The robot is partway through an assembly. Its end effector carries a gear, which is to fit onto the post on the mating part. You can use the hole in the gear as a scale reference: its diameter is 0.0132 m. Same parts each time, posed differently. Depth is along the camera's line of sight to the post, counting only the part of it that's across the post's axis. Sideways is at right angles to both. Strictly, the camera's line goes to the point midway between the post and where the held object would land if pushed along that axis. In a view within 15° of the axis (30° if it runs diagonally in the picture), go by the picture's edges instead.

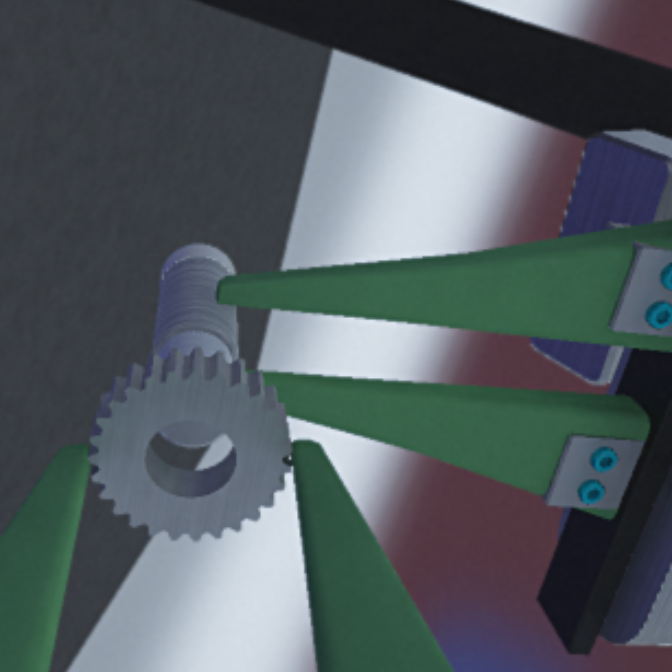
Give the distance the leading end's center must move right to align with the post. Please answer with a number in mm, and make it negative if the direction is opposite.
0.0

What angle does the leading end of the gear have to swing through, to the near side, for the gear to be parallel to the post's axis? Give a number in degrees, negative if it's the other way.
0

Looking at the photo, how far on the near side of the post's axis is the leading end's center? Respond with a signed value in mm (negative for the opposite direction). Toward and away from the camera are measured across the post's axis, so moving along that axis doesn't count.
0.1

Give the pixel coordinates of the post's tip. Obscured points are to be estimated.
(192, 415)

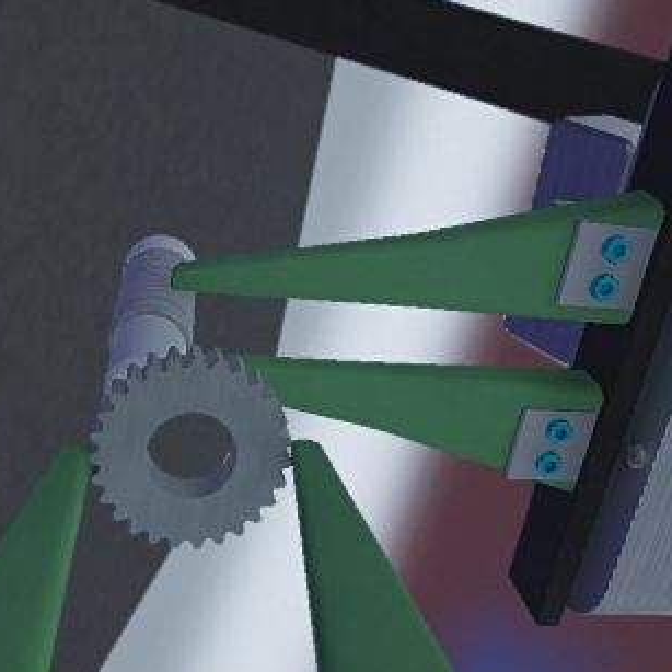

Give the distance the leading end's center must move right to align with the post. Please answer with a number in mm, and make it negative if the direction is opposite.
-7.9

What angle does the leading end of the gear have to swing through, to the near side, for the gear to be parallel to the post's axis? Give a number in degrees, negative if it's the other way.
11

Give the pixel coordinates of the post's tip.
(142, 394)

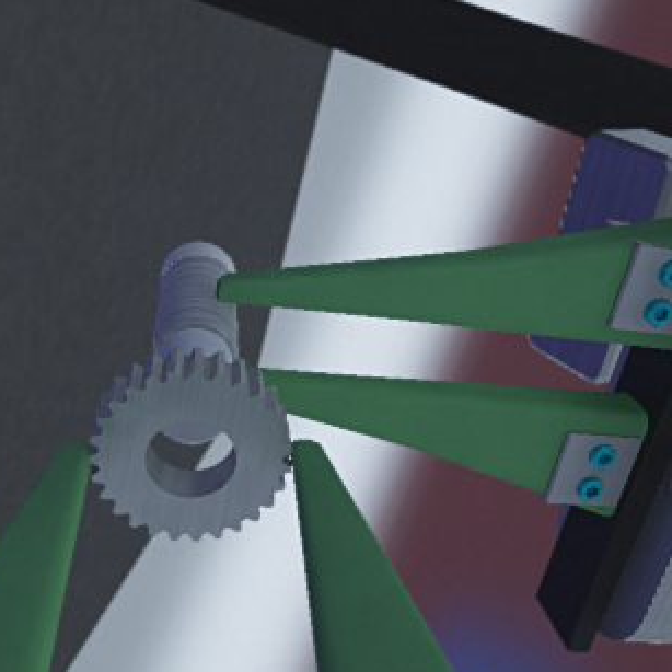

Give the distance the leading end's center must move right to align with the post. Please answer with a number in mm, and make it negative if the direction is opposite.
0.0

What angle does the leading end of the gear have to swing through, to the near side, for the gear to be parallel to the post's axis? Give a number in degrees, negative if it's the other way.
0

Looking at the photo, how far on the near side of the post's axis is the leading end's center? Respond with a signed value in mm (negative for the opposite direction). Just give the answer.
0.0

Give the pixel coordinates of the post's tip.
(192, 412)

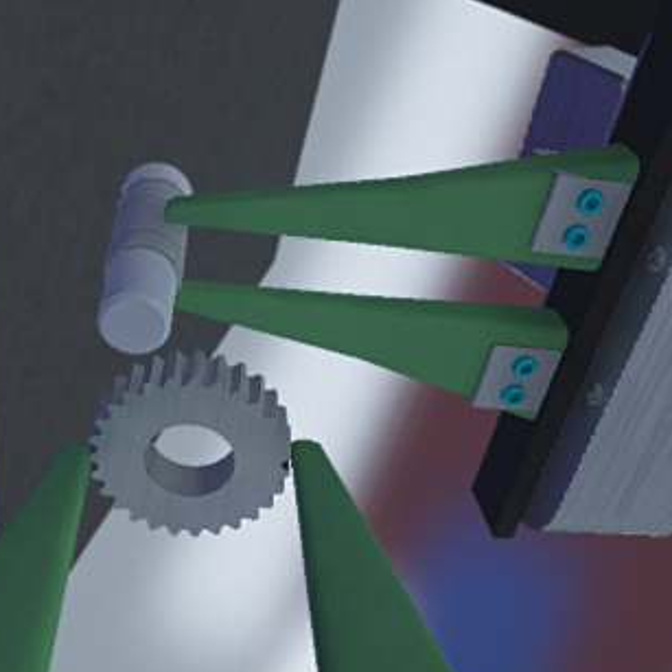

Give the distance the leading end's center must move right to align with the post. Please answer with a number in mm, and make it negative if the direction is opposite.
-11.7

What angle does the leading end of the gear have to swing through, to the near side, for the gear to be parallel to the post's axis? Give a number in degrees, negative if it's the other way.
1

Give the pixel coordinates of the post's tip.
(133, 326)

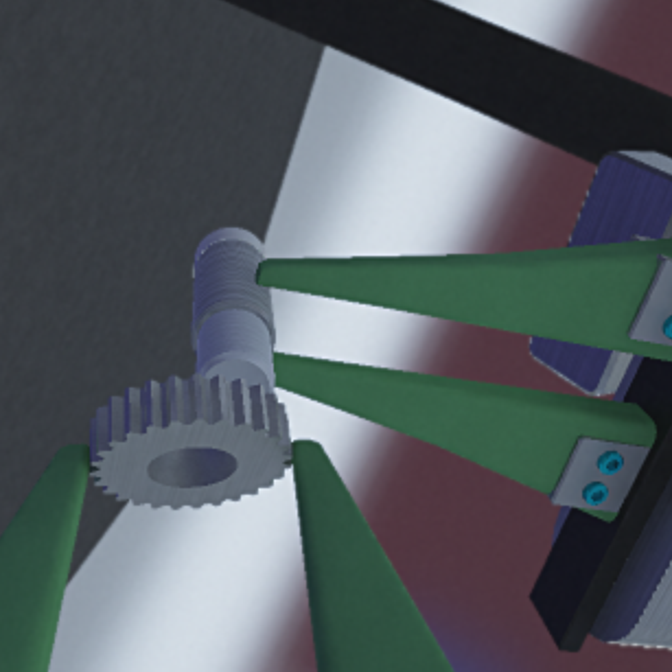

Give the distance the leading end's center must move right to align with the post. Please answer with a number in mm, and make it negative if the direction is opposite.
7.1

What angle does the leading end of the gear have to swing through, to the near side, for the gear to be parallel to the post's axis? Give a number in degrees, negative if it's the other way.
-30

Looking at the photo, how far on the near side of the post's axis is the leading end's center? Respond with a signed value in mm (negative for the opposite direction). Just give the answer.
0.6

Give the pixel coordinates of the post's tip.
(235, 389)

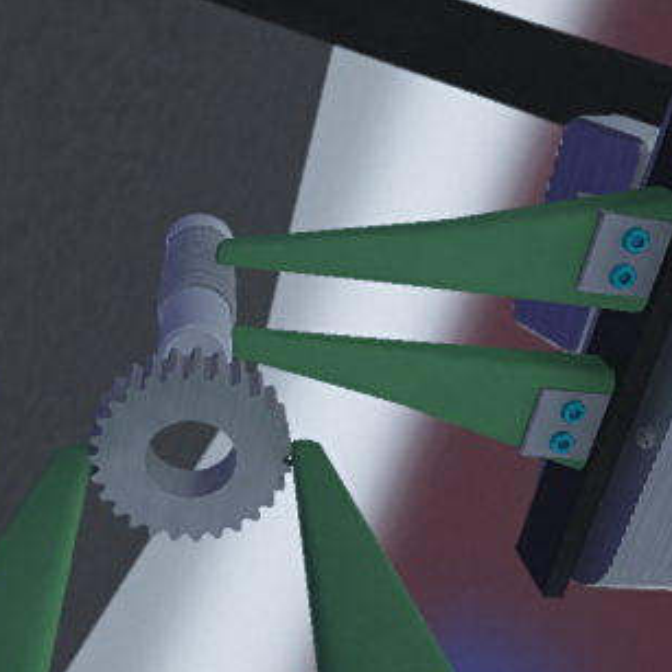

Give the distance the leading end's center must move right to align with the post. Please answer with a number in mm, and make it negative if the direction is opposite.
0.0

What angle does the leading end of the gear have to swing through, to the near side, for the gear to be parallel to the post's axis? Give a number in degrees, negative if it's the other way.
0

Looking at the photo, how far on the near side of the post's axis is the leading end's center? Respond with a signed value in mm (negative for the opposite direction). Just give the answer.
-0.1

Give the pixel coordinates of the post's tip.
(194, 359)

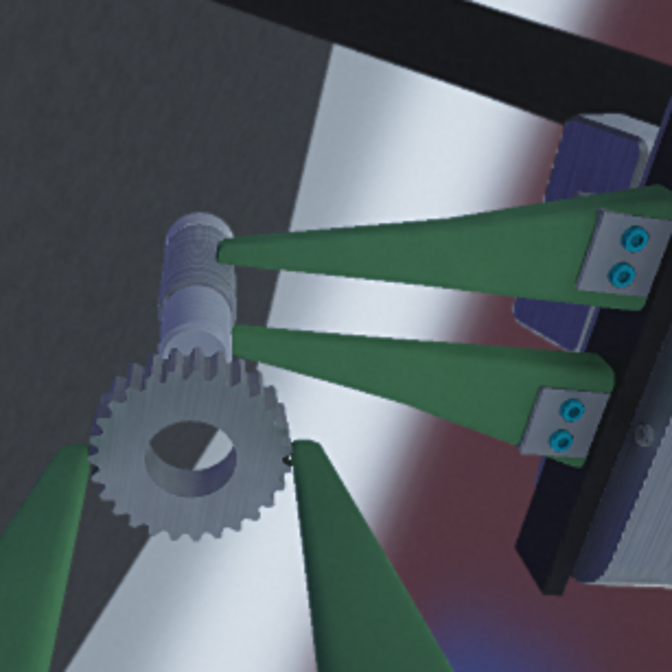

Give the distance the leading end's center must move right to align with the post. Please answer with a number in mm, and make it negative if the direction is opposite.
0.0

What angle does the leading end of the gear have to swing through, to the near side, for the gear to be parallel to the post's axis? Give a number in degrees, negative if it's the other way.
0

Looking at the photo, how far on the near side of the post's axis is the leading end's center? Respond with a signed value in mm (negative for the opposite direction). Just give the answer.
0.0

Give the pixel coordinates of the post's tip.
(195, 358)

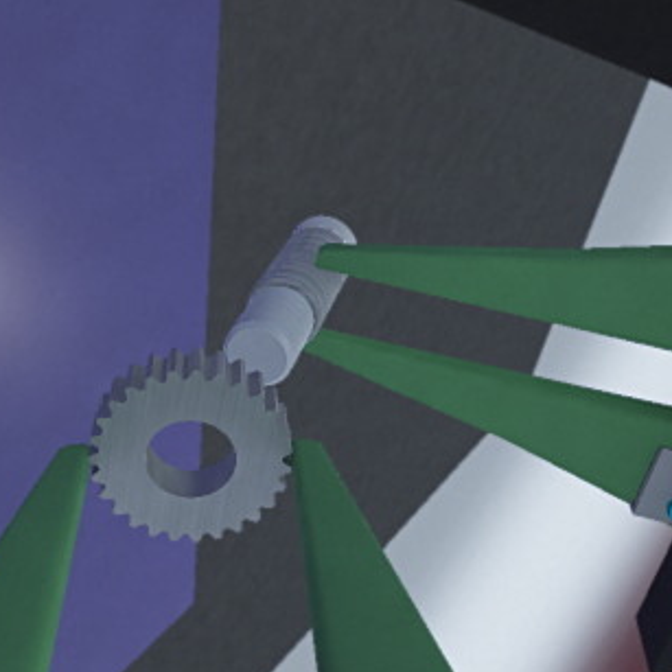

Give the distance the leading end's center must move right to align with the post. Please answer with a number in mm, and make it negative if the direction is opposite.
2.1

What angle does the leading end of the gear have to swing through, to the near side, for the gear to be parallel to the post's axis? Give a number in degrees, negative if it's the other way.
9

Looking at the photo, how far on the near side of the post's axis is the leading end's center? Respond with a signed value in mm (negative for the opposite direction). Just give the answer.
0.2

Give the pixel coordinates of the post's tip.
(256, 356)
